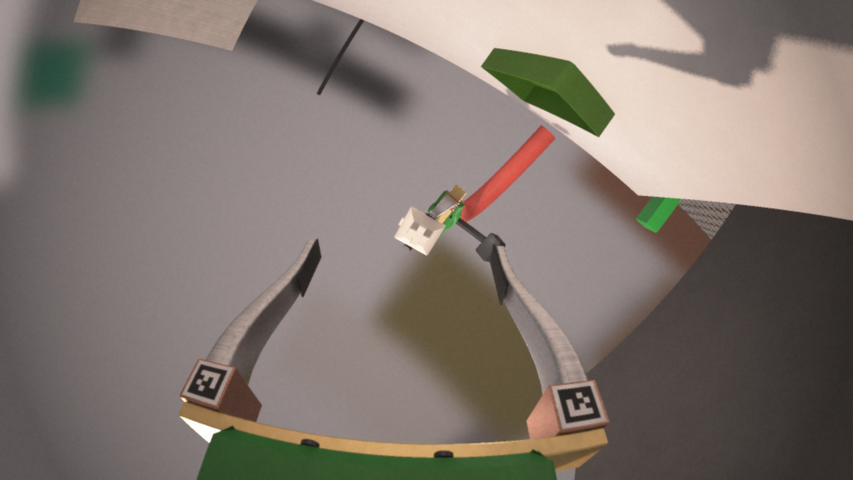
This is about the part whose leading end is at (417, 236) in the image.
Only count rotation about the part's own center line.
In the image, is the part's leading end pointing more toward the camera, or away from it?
toward
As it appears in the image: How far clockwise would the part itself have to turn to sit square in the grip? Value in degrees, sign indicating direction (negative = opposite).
7.0
